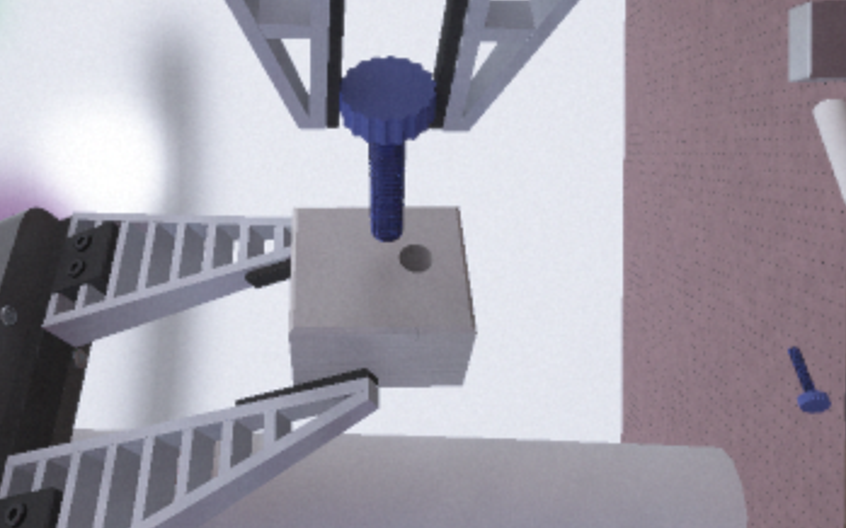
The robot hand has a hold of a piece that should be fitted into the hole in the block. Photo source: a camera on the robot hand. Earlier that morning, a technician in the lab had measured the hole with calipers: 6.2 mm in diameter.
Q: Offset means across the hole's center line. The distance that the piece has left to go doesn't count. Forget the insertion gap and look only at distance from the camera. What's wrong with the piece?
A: Too far from the camera.
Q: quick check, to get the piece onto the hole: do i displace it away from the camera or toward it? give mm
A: toward the camera, 0.9 mm
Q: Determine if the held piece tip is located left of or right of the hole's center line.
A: Left
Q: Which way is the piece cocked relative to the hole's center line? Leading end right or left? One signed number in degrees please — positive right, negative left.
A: 3
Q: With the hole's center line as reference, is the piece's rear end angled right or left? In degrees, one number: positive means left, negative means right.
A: 3
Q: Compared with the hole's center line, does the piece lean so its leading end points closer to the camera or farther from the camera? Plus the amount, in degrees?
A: Closer, 2°
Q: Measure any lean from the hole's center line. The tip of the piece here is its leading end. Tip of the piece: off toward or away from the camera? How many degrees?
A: Toward, 2°
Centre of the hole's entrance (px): [416, 258]
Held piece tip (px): [386, 230]
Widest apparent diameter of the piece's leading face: 32 px
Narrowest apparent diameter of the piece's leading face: 25 px
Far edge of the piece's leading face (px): [388, 217]
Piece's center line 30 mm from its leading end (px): [387, 107]
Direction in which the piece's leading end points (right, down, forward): [0.06, 0.68, 0.73]
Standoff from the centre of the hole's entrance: 6.4 mm
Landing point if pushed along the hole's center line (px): [385, 250]
